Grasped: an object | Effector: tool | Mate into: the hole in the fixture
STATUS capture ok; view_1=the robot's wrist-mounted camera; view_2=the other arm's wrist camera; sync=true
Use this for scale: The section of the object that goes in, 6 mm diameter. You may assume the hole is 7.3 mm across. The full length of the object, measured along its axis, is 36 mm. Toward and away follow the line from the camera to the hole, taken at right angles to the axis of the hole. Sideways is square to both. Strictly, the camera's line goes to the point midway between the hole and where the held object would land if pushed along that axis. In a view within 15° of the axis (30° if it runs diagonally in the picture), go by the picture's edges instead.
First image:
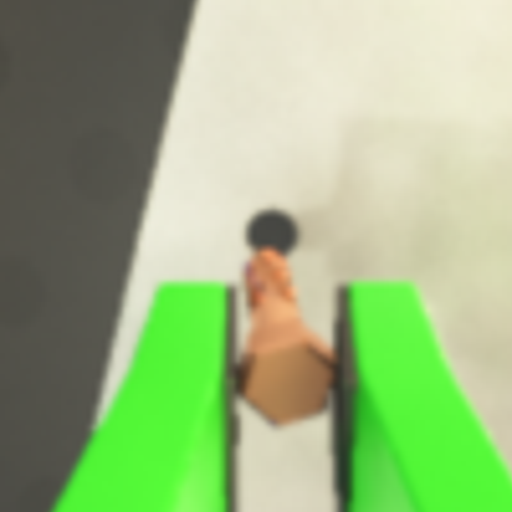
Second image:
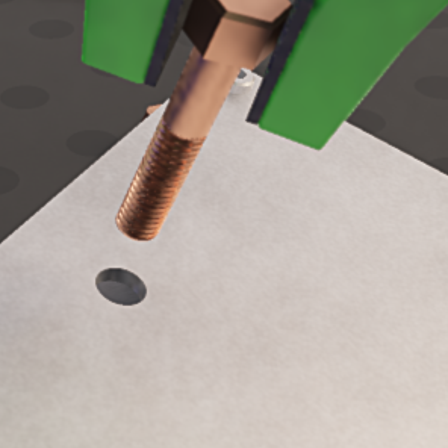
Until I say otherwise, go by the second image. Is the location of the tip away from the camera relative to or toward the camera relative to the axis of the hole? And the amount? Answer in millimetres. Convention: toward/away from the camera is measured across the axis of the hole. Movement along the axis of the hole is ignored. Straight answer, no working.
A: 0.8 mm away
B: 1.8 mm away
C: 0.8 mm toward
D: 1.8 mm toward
D
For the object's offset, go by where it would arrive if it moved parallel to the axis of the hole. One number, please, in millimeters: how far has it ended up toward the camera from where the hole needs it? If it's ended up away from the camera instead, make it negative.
+1.8 mm
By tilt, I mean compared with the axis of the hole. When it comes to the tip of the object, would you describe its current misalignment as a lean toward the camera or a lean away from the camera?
Away
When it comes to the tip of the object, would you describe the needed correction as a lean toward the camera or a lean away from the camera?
Toward
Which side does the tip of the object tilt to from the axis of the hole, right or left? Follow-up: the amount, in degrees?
Left, 3°
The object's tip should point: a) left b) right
b
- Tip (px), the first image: (265, 273)
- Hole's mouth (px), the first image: (271, 235)
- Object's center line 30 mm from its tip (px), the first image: (284, 361)
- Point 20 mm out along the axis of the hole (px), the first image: (273, 274)
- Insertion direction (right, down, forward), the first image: [0.00, -0.35, 0.94]
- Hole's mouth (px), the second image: (121, 286)
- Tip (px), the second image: (136, 225)
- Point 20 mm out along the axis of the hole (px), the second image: (164, 176)
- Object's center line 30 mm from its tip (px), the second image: (225, 41)
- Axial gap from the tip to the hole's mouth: 12.5 mm
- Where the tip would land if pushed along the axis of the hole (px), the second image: (111, 292)
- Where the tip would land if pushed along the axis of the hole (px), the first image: (264, 248)
